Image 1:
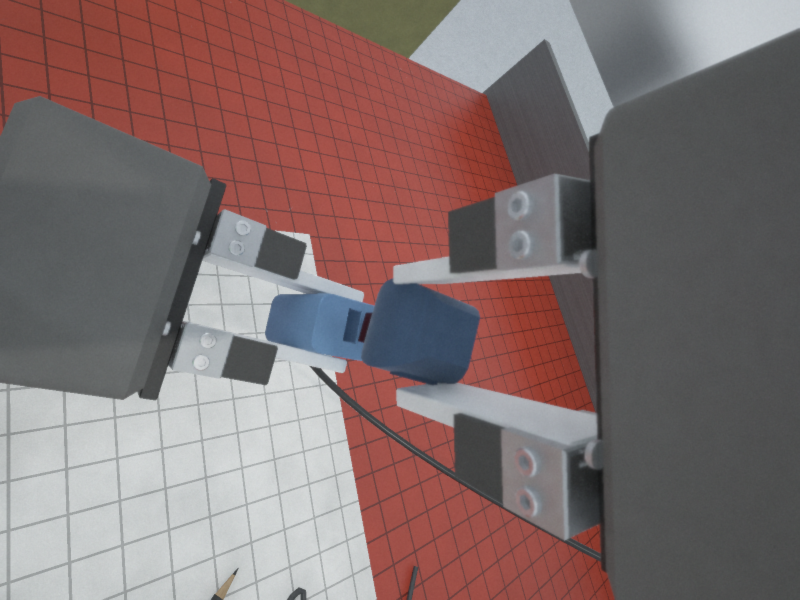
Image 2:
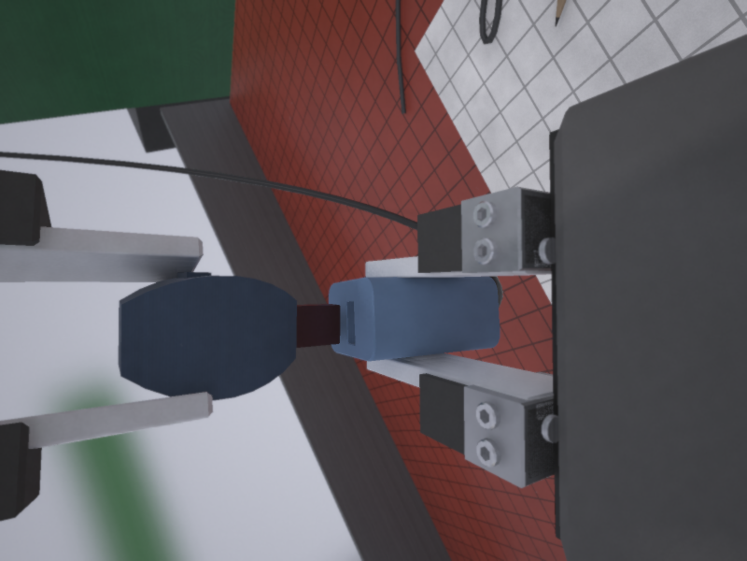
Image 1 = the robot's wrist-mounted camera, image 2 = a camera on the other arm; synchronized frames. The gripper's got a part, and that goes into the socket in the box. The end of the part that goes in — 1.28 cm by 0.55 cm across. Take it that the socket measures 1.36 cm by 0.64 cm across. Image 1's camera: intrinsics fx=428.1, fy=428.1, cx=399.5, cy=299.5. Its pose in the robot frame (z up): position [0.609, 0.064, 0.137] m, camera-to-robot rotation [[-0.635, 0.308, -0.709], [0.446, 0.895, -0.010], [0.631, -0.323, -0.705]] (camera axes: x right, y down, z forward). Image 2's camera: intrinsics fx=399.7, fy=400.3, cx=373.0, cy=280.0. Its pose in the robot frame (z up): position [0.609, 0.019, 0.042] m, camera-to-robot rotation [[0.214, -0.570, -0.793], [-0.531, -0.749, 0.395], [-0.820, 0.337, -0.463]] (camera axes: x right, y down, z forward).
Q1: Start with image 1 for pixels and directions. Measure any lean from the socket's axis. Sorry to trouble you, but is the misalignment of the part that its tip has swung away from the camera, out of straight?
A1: Yes

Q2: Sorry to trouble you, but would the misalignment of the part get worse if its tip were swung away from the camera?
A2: Yes

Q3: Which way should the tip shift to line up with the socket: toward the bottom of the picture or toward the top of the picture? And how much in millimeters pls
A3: 0 mm

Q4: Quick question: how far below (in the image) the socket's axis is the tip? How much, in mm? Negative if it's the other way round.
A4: 0

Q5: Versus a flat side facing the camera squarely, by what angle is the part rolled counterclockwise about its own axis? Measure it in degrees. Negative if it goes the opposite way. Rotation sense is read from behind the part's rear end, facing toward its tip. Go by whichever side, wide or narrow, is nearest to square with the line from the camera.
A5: -11

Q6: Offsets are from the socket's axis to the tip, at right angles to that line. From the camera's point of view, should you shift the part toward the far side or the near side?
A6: The near side

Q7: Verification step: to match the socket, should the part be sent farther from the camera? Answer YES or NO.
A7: NO

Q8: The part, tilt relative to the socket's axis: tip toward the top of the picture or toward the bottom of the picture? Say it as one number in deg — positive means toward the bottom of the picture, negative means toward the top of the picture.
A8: 0

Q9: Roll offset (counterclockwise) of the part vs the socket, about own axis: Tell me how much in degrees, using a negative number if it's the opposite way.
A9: -5

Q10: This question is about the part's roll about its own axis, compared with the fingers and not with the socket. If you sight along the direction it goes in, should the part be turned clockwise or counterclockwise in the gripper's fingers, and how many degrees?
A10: Counterclockwise, 19 degrees

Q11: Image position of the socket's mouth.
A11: [352, 326]

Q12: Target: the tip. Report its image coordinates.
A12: [367, 328]

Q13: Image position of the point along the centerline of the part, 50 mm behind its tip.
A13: [435, 334]

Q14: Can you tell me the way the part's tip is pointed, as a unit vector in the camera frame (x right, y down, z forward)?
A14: [-0.51, 0.02, 0.86]

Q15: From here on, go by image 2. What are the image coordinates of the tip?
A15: [336, 323]

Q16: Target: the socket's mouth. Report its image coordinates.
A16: [350, 322]

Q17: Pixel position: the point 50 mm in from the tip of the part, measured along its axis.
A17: [168, 333]

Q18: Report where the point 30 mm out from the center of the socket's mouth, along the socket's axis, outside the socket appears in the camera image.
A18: [254, 328]

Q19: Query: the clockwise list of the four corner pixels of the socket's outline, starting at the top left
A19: [346, 301], [353, 301], [355, 344], [347, 343]

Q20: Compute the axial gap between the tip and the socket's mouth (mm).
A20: 3 mm

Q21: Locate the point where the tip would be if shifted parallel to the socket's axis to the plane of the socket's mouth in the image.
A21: [344, 323]

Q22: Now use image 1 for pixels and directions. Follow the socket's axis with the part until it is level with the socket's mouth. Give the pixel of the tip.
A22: [363, 328]

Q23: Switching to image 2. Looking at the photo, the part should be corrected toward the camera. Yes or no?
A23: Yes

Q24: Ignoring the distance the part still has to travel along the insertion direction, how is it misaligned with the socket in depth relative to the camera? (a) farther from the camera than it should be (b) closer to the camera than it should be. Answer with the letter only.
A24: a
